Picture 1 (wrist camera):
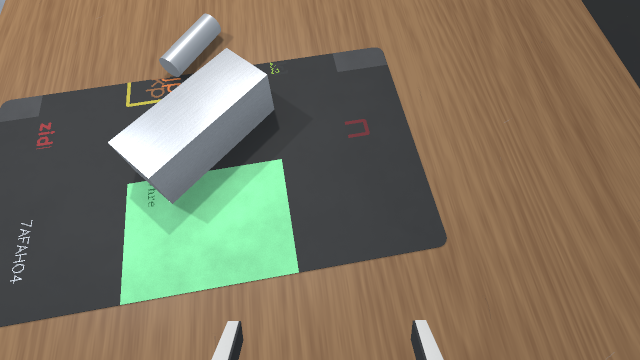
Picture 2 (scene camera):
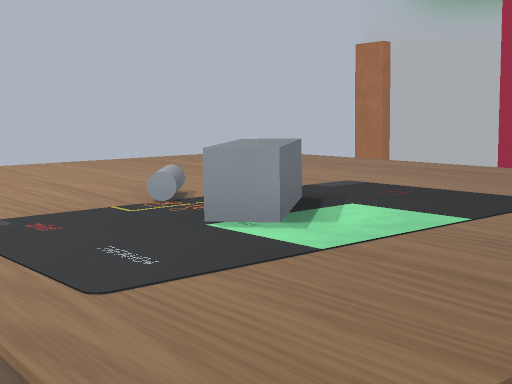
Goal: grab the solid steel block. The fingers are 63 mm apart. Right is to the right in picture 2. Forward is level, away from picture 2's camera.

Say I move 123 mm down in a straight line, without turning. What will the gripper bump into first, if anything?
Nothing
